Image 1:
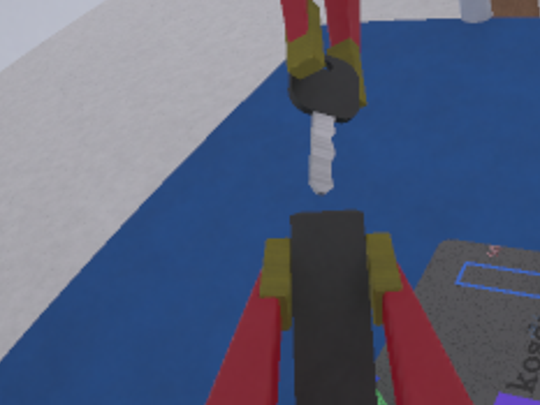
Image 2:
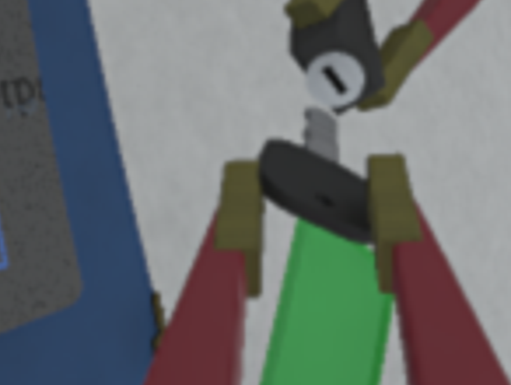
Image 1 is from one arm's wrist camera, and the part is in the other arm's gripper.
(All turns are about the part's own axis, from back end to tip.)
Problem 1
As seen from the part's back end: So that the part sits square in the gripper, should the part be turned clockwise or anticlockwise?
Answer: Anticlockwise
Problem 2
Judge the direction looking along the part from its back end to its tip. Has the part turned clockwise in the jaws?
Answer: Yes
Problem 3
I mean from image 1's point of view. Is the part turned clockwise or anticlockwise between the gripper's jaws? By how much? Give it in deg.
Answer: Anticlockwise, 30°
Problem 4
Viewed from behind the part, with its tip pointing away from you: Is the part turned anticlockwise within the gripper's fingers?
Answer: No
